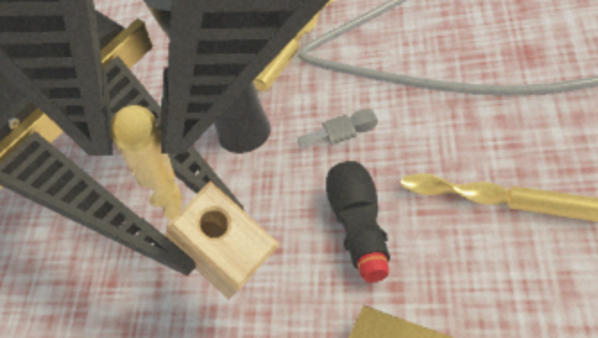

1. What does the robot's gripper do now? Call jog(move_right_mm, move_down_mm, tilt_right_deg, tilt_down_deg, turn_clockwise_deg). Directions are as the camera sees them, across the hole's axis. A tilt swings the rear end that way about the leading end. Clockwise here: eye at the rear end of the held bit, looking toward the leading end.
jog(17.1, -0.2, 7, -2, 0)
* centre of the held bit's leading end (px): (168, 205)
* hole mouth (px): (214, 223)
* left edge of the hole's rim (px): (199, 223)
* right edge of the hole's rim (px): (228, 223)
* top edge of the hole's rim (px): (213, 209)
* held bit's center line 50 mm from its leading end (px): (150, 164)
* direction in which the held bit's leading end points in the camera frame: [0.10, 0.27, 0.96]

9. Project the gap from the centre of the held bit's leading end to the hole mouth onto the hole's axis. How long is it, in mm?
Can't tell exactly when looking along the axis: about 10 to 35 mm. A look from the side would help.
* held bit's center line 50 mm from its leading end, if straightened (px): (176, 156)
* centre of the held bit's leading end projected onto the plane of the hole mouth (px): (166, 223)
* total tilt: 8 degrees
